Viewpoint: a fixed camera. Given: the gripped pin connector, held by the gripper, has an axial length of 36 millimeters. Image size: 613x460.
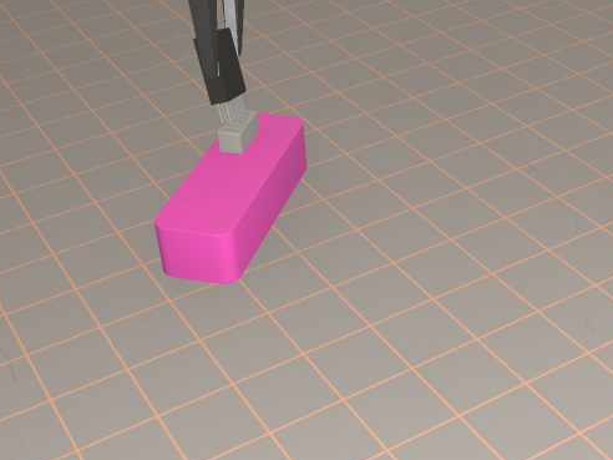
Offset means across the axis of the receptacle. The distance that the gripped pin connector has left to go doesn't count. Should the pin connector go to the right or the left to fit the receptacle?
It should go to the right.
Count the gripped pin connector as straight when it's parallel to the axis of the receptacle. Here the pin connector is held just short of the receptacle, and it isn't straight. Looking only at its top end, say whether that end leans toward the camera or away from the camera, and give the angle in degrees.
Away from the camera, 18.7°
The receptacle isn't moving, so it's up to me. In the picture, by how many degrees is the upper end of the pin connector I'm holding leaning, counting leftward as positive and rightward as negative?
7.9°
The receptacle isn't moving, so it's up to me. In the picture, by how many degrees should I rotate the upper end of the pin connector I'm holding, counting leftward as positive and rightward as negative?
-7.9°
